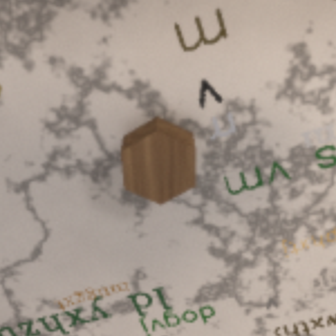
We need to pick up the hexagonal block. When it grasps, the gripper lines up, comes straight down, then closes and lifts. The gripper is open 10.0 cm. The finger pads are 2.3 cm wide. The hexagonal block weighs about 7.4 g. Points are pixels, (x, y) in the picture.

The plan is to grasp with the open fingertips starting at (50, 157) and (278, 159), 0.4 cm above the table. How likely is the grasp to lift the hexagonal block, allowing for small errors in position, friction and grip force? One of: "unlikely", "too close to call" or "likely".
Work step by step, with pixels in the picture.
Way in: clear.
The fingers overlap it by 1.1 cm from their tips.
Width at the pads: 3.0 cm
Once gripped, the pads press on it head-on.
Weight: about 7.4 g
Center of mass: (159, 161), 0.1 cm horizontally from the middle of where it's gripped
The pads can hold that.
Answer: likely
